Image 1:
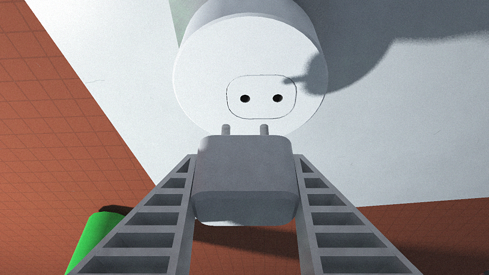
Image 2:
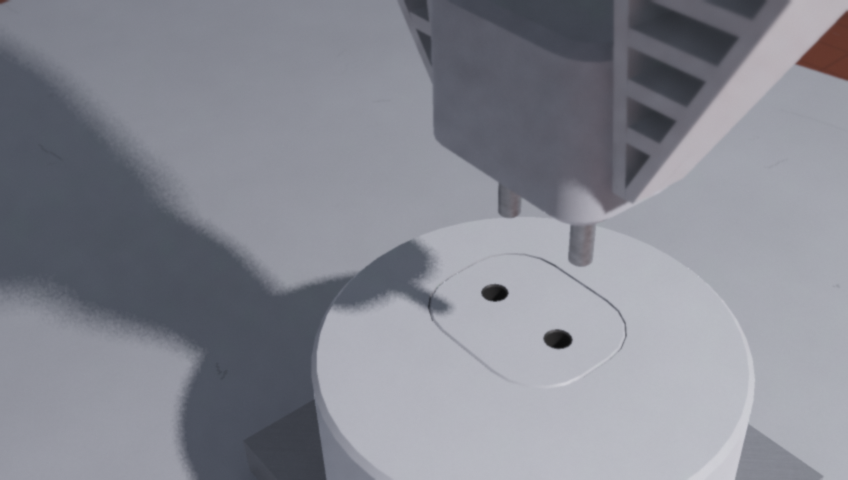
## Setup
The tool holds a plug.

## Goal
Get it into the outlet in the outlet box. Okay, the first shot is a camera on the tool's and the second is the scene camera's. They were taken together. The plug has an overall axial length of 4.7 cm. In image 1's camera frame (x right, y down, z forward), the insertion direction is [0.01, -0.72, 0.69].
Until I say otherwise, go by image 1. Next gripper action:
Shift the plug 9.0 mm right and 5.1 mm to the far side. Then slide it straight in.
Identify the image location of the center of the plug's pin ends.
(245, 126)
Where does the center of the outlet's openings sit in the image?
(261, 98)
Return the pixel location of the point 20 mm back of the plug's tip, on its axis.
(245, 157)
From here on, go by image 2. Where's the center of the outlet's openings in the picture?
(525, 315)
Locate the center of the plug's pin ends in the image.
(543, 236)
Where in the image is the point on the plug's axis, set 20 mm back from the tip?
(548, 142)
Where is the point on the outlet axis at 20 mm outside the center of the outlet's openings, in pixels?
(528, 239)
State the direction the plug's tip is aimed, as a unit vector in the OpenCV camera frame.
[0.03, 0.80, 0.59]
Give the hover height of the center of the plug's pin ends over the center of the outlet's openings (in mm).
28.5 mm
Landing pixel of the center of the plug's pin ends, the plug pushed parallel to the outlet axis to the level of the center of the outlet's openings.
(538, 349)
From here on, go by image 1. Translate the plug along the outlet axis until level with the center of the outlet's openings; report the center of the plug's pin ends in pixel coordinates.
(245, 91)
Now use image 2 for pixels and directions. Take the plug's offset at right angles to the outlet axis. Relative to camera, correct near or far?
Far
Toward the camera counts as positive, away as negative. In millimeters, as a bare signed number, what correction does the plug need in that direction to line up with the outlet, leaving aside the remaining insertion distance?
-9.9
